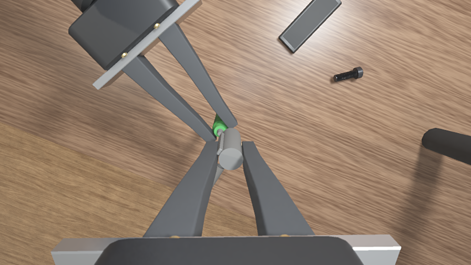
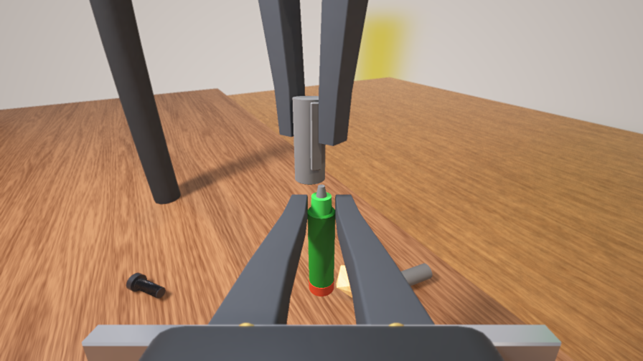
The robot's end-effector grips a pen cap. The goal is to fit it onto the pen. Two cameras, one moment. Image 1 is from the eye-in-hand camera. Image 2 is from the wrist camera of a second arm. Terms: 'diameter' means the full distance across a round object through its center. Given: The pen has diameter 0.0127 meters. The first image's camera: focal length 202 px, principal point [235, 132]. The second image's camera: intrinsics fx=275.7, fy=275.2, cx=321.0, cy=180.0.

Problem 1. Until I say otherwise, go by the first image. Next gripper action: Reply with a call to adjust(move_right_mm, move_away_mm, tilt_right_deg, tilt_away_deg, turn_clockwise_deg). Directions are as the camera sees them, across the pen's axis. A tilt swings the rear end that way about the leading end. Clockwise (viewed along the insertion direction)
adjust(-10.6, -1.9, 0, -1, 0)
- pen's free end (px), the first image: [219, 133]
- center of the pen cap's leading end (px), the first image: [231, 136]
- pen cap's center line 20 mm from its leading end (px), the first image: [231, 145]
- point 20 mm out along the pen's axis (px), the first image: [218, 141]
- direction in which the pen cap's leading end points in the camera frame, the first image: [-0.02, -0.33, 0.94]
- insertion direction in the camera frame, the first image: [-0.02, -0.32, 0.95]
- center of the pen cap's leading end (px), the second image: [310, 178]
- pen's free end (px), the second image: [321, 185]
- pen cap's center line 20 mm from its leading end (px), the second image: [309, 145]
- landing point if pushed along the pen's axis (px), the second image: [310, 179]
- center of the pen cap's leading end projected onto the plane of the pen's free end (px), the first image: [231, 136]
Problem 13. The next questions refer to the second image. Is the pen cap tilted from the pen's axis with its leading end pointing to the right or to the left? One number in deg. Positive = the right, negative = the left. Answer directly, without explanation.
-1
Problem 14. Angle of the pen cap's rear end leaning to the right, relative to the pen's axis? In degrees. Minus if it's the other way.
1
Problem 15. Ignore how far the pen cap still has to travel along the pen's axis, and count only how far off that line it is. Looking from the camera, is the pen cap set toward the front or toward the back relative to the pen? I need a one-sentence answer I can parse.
It is set toward the back.
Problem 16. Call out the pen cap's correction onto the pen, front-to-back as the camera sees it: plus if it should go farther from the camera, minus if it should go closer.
-8.5 mm
